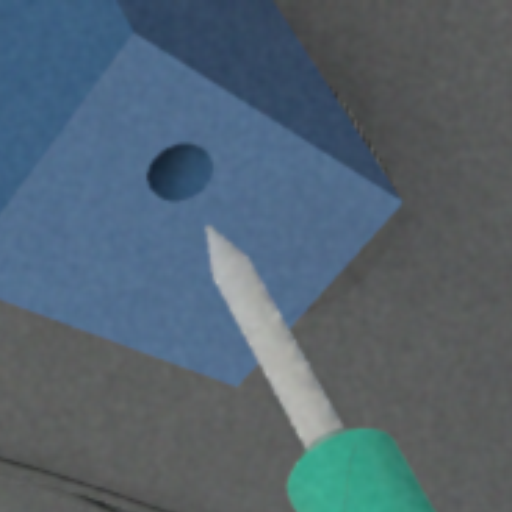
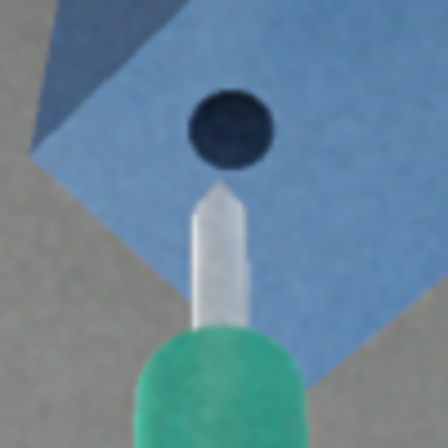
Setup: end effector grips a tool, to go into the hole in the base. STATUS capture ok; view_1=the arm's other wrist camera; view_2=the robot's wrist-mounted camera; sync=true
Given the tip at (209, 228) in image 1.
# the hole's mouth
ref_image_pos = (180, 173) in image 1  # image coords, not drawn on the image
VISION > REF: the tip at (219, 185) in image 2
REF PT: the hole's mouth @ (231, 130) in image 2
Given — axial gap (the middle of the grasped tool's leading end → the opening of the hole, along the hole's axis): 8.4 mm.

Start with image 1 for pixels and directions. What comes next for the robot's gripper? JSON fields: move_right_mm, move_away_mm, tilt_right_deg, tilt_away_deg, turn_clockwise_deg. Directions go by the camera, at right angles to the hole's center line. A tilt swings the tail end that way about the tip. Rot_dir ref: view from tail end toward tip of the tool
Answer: {"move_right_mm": 0.1, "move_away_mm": 1.0, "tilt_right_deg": 0, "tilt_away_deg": 0, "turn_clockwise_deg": 0}
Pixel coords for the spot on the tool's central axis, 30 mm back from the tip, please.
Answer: (348, 481)
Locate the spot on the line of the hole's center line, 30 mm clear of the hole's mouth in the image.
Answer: (311, 410)
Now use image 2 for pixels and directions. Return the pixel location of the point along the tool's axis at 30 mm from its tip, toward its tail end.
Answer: (221, 409)
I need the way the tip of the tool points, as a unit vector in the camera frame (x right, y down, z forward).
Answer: [-0.01, -0.56, 0.83]
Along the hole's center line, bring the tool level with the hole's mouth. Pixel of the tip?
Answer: (219, 135)
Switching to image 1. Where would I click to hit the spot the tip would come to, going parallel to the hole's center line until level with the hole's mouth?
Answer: (174, 166)
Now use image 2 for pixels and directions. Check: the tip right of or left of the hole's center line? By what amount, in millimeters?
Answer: left, 0.9 mm
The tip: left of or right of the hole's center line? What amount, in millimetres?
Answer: left, 0.9 mm
